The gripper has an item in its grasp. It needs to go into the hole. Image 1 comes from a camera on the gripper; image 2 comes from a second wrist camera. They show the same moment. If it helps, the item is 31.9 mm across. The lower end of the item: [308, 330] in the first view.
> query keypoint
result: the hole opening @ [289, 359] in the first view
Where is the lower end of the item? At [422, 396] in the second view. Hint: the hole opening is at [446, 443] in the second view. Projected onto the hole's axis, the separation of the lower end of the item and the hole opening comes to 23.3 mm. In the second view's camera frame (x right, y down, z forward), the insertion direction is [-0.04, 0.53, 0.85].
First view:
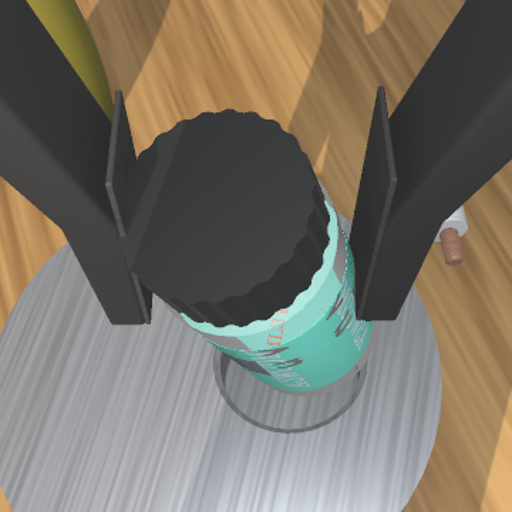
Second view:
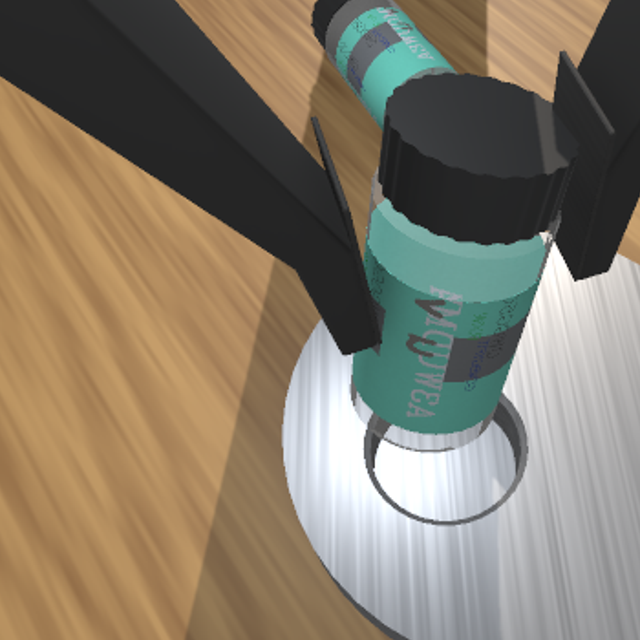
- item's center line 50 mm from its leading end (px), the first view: [245, 249]
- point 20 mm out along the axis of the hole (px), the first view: [287, 326]
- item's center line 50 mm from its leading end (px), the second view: [464, 213]
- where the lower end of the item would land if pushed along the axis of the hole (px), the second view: [423, 439]
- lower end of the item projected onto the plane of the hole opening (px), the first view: [308, 368]

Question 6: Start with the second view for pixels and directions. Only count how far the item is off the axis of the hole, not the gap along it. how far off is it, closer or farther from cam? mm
farther, 1.2 mm

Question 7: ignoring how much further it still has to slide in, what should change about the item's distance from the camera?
make it closer

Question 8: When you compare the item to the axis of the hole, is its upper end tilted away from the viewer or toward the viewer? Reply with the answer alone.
away

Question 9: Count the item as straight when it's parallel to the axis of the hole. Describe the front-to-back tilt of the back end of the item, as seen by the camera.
Leaning away from the camera

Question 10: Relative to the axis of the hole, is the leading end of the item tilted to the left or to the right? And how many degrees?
left, 8.4 deg

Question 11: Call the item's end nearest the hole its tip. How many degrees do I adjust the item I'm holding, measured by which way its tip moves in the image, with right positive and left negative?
8.4°
